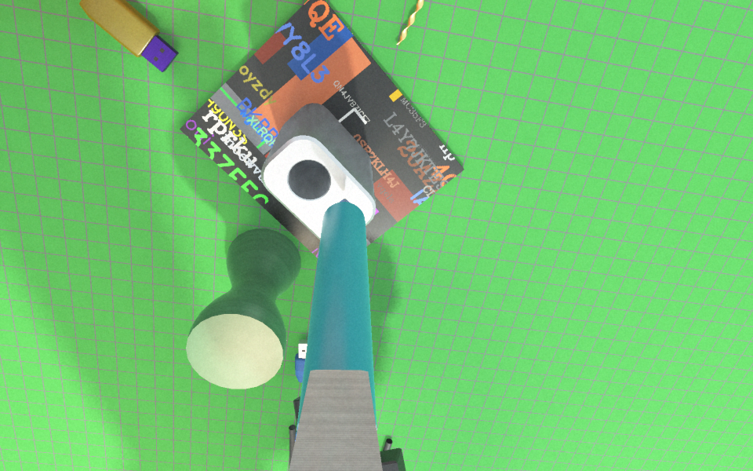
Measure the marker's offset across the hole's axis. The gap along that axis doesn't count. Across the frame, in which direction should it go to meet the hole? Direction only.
left

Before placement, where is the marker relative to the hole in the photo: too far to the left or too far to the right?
It's too far to the right.

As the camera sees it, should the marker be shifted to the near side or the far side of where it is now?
the near side

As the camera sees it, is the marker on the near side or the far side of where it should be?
the far side

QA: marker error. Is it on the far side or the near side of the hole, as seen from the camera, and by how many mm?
Far side, 5.1 mm
